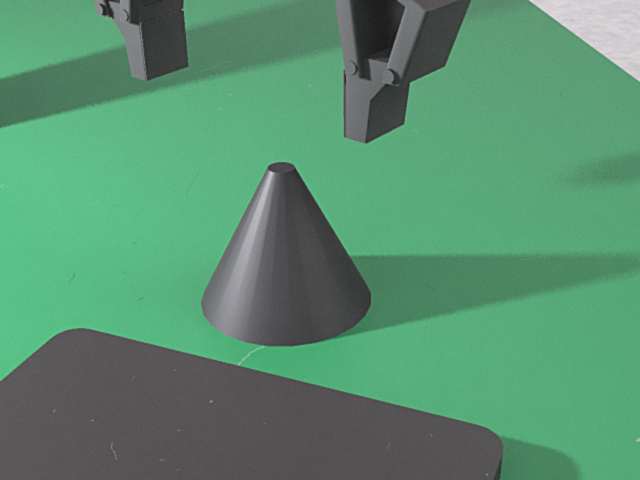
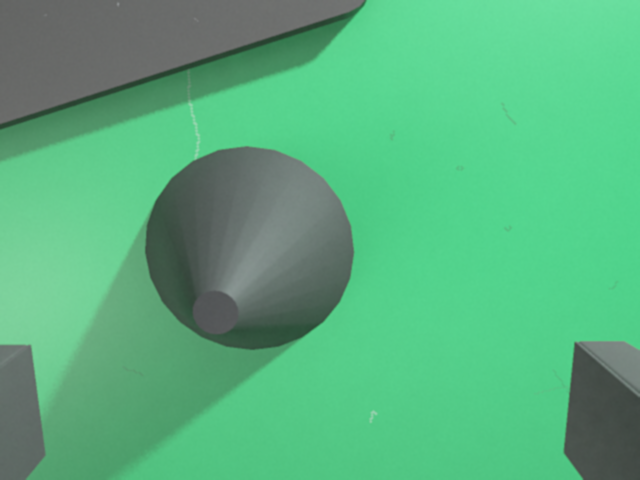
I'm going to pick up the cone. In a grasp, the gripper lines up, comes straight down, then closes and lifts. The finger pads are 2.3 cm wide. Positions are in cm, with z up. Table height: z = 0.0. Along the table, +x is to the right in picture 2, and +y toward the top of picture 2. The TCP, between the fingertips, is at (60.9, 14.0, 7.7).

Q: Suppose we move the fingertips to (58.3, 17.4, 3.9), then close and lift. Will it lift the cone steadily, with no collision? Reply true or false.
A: false
